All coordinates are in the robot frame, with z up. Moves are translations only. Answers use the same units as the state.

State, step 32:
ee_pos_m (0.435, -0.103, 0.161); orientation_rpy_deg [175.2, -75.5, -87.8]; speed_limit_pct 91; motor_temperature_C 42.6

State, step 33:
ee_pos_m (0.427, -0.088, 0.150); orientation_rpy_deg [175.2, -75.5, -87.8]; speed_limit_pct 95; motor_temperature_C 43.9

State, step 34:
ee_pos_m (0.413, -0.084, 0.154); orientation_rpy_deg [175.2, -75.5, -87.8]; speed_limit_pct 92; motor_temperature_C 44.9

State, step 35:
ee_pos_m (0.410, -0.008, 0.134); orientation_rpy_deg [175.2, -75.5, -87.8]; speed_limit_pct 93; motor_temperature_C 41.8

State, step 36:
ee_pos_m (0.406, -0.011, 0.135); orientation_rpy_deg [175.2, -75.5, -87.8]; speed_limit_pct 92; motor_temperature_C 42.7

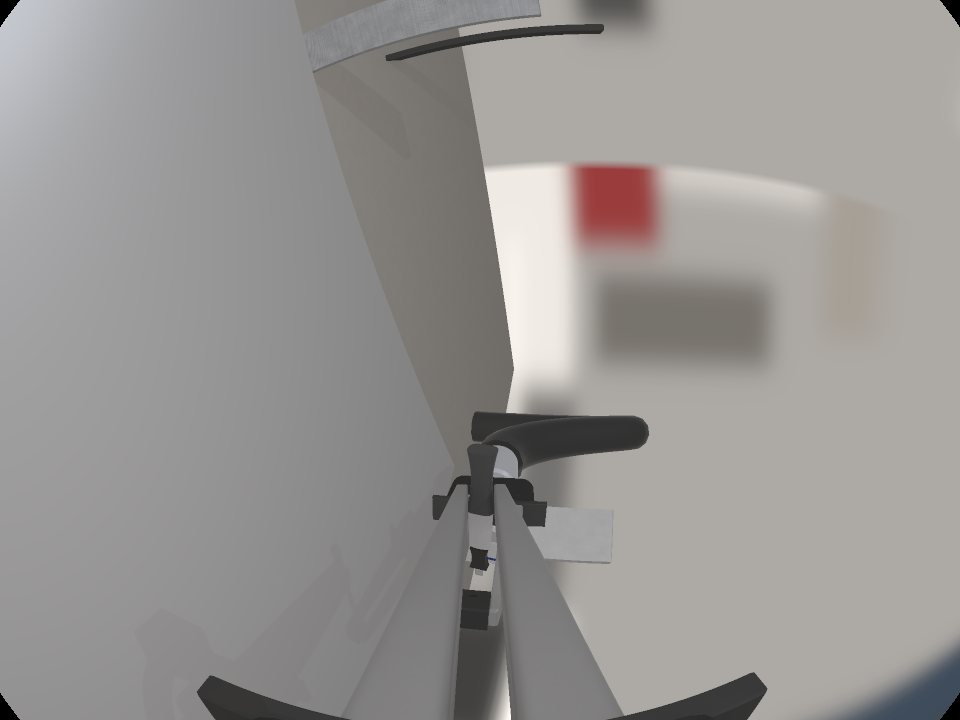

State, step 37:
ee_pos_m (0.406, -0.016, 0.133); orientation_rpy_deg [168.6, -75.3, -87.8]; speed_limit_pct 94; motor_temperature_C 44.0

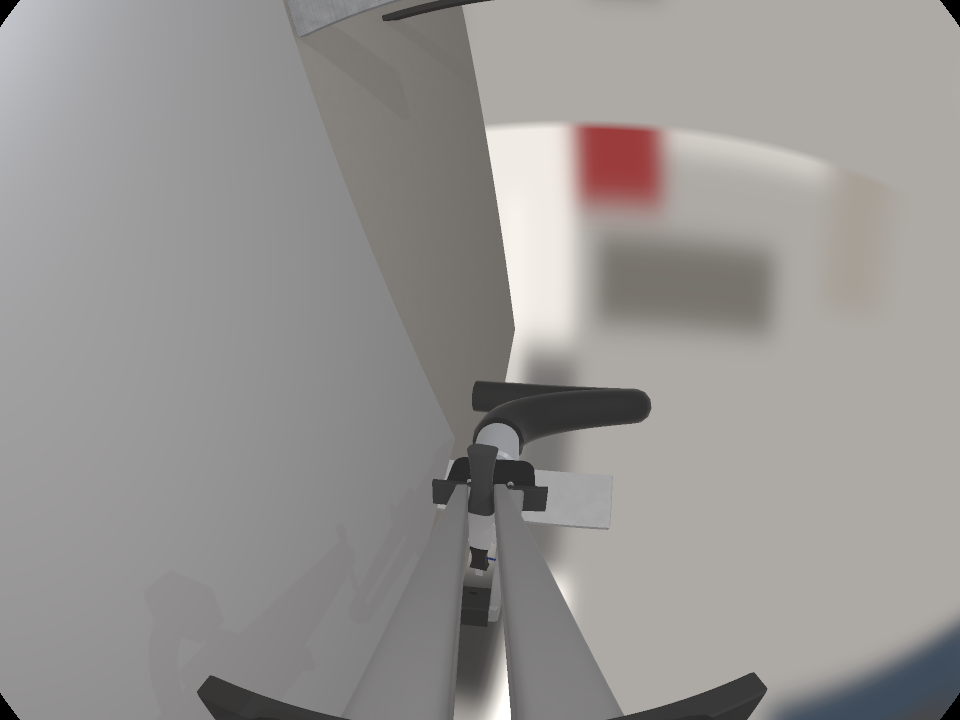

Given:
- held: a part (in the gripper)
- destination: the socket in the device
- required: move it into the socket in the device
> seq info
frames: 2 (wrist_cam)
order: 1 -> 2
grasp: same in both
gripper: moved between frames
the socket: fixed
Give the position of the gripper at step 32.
(0.435, -0.103, 0.161)
